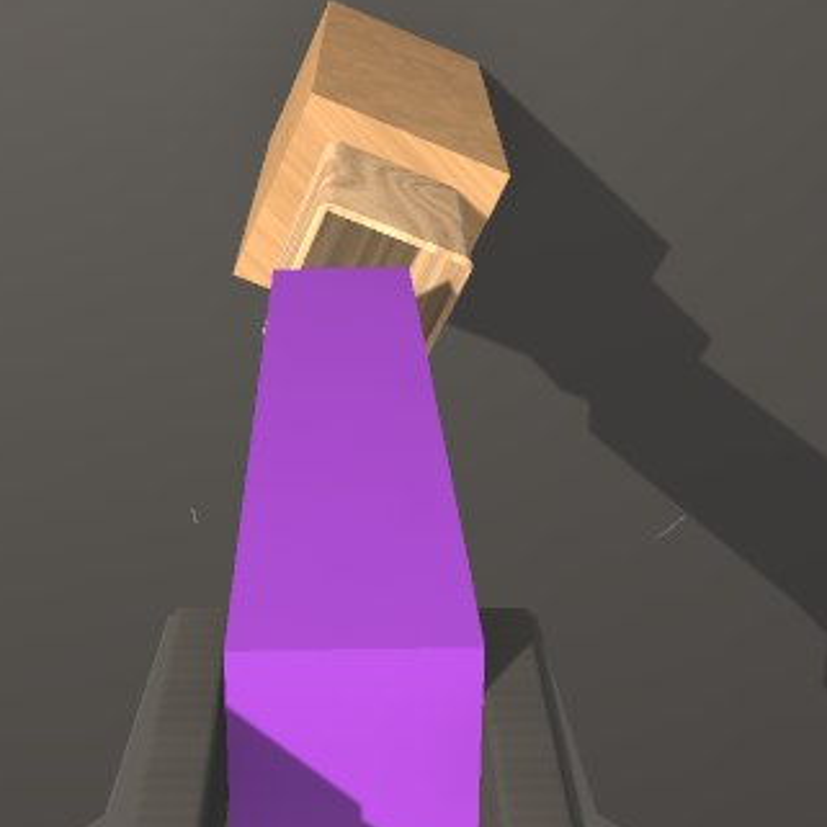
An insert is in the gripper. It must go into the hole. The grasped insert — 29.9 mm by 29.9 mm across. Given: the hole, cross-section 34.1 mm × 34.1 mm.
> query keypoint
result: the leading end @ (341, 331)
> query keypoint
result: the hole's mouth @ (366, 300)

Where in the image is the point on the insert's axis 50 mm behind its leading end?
(345, 443)
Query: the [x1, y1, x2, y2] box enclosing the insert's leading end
[273, 267, 409, 393]
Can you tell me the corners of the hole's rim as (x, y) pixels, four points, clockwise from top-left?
(326, 210), (466, 266), (404, 385), (270, 333)
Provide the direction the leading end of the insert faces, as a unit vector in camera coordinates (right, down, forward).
[-0.02, -0.27, 0.96]
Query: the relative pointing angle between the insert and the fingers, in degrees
2.5°
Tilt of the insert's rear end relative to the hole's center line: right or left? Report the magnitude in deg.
Right, 2.4°
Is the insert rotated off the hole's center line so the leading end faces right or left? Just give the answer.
Left
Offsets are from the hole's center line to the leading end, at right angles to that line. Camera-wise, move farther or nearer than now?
Nearer
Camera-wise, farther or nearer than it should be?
Farther
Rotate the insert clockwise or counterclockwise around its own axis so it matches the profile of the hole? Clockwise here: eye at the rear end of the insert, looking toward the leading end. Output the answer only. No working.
Clockwise
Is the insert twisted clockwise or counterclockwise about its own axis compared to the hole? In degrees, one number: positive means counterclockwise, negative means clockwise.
23.1
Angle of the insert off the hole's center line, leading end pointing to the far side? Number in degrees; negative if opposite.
5.5
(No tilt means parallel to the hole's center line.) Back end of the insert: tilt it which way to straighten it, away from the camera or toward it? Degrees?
Away from the camera, 5.5°
